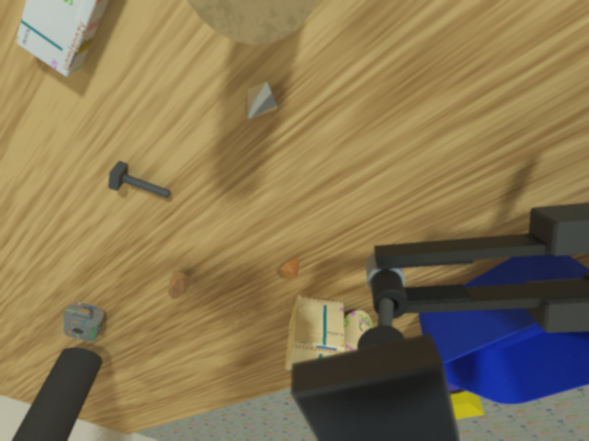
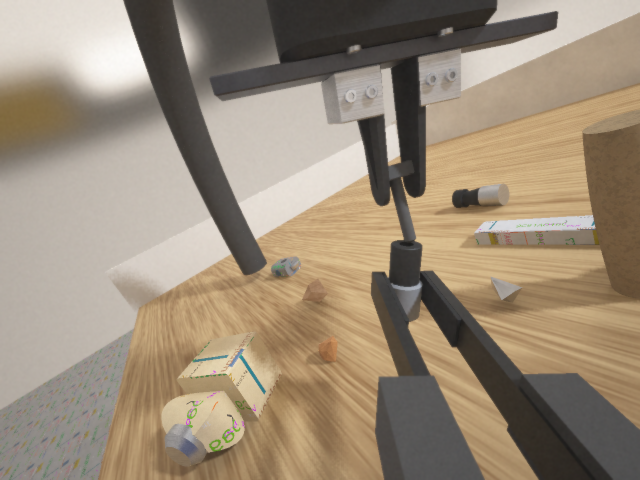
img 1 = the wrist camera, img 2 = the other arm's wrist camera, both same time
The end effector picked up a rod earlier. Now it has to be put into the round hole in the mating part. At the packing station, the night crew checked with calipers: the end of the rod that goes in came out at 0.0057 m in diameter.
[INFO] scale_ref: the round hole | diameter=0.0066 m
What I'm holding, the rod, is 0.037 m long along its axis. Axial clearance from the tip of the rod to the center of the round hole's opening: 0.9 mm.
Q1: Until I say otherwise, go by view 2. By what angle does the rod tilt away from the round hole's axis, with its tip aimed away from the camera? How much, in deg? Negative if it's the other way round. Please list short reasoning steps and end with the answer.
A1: If it were straight, the rod would be seen about 73° from end-on
It's seen about 77° from end-on
Its tail end leans 77 - 73 = 4° further from the camera, so its tip points nearer to the camera
Answer: -4
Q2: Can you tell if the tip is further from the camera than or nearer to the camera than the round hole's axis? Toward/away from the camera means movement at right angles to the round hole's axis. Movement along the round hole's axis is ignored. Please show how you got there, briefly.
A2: View 2: tip at [410, 241], round hole at [406, 244]
View 1: tip at [386, 301], round hole at [390, 305]
Let g be the gap along the axis, d the offset away from view 2's camera, and s the offset to the right in view 2
s ≈ 1.8 mm
In view 2 it looks 1.6 mm out along the axis: 0.95 g + 0.31 d = 1.6
In view 1 it looks -1.4 mm across the axis (right is positive): -0.91 d + 0.42 s = -1.4
Solving: g = 0.9 mm, d = 2.4 mm
Answer: further
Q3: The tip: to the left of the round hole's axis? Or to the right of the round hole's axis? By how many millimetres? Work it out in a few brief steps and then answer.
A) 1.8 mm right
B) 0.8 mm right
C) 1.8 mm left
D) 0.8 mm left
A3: Tip at [410, 241], round hole at [406, 244]
Gap along the axis ≈ 0.9 mm
Pushed straight in, it lands at [410, 242]
Its miss has a component of 3.9 px to the right
Scale that way ≈ 2.2 px/mm
Offset = 3.9 / 2.2 = 1.8 mm
Answer: A
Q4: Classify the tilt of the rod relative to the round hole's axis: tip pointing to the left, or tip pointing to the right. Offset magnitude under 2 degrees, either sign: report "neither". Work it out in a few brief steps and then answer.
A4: Tip at [410, 241]
30 mm back along its center line: [395, 179]
If it were straight, that would be at [415, 177]
The difference has a component of 20.7 px to the left
At about 2.28 px/mm, that's 20.7 / 2.28 = 9.1 mm
Its tail end leans asin(9.1 / 30) = 18° that way, so its tip points to the right
Answer: right
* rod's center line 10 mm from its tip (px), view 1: [385, 320]
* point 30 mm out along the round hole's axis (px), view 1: [400, 354]
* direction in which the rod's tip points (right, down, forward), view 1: [0.25, -0.58, 0.77]
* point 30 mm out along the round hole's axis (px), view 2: [411, 179]
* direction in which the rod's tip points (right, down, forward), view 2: [0.29, 0.95, 0.14]
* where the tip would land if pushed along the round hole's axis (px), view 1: [386, 300]
